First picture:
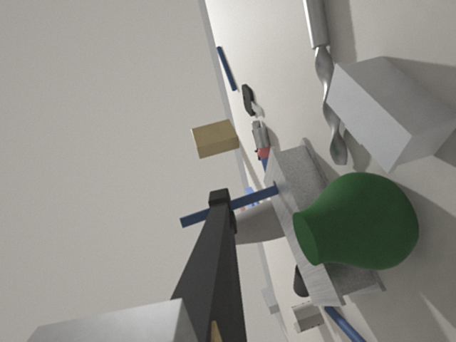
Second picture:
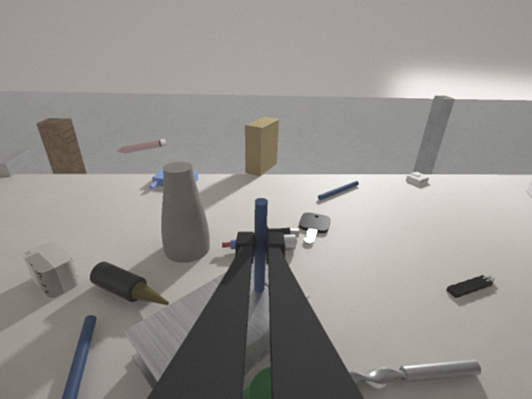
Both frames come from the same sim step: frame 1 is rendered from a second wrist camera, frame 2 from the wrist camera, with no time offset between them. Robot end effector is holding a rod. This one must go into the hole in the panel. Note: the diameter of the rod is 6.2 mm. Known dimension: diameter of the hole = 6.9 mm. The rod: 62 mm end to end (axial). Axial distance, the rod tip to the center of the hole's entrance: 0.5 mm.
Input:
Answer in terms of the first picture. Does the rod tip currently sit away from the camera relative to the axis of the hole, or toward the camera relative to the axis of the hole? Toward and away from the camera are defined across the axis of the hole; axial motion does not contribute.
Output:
toward
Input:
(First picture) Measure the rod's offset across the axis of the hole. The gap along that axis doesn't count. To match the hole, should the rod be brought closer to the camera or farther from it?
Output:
Farther
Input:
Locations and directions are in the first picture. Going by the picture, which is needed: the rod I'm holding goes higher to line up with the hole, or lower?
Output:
higher
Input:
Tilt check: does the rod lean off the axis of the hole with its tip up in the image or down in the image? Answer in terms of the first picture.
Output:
up
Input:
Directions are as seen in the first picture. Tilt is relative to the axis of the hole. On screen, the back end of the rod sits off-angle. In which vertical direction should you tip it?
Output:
Up
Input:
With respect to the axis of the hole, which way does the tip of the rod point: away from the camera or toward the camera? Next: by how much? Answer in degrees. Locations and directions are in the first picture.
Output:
away, 6 deg
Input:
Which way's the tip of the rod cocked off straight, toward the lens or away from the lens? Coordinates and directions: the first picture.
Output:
Away
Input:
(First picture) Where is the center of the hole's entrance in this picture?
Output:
[275, 185]
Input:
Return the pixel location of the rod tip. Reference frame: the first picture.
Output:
[276, 189]
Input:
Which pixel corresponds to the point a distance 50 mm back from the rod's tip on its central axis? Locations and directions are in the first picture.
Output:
[200, 216]
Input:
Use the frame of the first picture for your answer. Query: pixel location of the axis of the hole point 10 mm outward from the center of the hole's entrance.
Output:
[260, 190]
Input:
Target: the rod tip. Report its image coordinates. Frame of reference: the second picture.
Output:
[259, 288]
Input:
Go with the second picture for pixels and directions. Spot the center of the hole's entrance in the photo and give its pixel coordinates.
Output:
[262, 286]
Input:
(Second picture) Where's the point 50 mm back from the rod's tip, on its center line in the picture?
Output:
[260, 221]
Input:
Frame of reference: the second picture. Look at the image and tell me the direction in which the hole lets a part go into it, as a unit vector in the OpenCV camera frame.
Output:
[-0.03, 0.87, 0.49]
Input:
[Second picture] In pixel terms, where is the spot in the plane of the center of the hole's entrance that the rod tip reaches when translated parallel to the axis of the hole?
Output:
[259, 289]
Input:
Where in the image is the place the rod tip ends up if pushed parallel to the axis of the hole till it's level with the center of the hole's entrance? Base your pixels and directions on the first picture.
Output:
[276, 189]
